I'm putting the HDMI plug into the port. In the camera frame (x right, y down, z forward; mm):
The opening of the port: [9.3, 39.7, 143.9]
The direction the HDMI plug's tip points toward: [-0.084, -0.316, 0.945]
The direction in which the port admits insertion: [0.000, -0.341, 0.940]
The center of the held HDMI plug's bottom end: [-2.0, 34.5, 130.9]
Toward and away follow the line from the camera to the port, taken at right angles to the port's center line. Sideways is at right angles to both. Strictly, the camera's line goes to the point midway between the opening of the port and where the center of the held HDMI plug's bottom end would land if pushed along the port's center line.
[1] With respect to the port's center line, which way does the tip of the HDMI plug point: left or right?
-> Left
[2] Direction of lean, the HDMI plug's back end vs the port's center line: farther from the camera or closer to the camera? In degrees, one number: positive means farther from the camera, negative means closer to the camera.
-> -1
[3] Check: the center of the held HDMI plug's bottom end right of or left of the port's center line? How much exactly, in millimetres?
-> 10.8 mm left
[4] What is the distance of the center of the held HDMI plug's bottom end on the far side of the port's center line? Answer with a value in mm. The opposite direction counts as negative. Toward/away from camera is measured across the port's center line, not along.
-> -9.8
